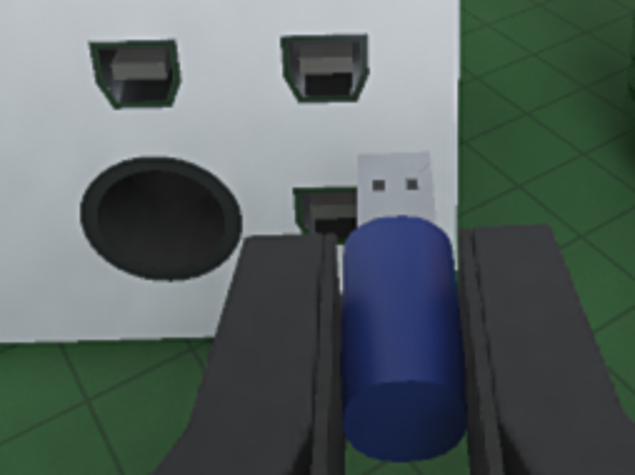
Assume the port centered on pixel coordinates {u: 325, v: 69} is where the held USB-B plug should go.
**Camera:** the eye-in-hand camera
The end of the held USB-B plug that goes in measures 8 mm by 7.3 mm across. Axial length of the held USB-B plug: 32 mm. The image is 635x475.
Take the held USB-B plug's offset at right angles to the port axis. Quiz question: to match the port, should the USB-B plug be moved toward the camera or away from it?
Toward it
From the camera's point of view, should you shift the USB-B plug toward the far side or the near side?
The near side
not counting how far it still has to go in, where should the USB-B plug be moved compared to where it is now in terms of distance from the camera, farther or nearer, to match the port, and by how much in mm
nearer, 6 mm
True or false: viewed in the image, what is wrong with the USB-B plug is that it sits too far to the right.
True
